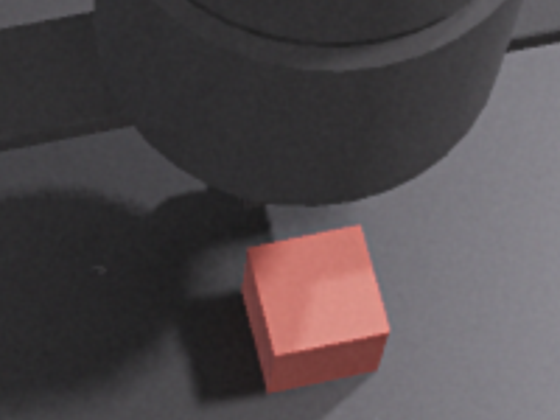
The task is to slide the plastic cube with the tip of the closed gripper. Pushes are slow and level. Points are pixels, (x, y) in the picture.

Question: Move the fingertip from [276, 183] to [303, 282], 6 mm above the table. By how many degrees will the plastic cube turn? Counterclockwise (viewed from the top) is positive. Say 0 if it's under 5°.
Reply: 0
